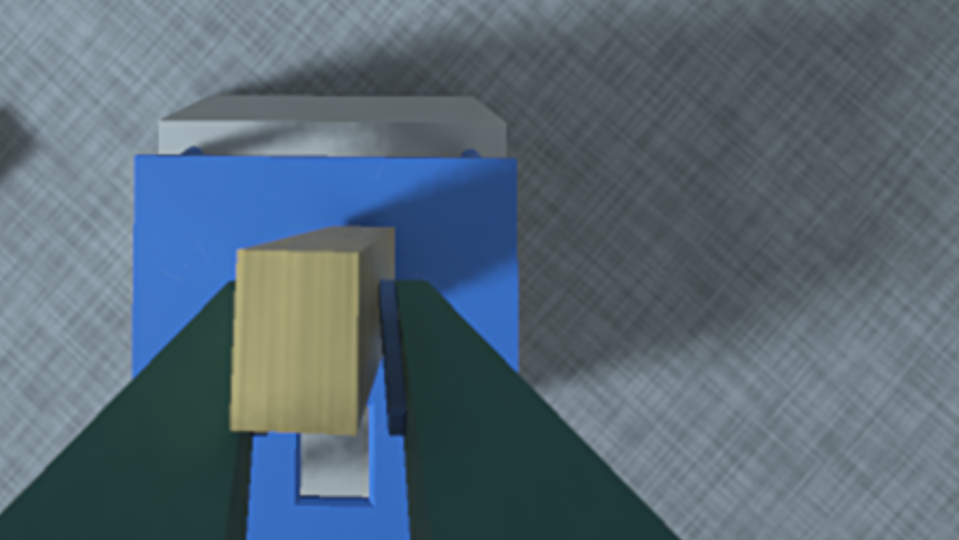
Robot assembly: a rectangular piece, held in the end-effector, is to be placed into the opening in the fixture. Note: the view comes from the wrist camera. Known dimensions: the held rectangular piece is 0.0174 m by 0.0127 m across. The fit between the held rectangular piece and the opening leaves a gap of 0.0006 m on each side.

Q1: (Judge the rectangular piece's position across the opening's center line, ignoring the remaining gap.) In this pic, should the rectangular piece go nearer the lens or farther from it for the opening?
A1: Farther
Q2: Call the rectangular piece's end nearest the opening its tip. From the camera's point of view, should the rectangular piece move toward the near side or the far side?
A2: Toward the far side.
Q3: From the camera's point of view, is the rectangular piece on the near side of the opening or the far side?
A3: The near side.
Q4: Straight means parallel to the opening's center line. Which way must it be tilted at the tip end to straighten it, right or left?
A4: left
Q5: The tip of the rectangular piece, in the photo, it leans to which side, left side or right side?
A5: right
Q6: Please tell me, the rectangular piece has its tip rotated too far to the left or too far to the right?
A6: Too far to the right.
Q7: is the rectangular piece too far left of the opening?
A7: no
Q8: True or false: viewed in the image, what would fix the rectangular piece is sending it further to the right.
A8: False
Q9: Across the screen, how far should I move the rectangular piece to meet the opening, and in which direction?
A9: 3 mm to the left
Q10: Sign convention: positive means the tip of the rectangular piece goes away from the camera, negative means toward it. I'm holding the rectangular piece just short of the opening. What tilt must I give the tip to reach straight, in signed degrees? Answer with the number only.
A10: -11
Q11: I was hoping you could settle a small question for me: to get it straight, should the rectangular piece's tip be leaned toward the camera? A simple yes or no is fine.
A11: Yes
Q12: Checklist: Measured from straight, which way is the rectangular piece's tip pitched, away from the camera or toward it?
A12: The tip is pitched 11° away from the camera.
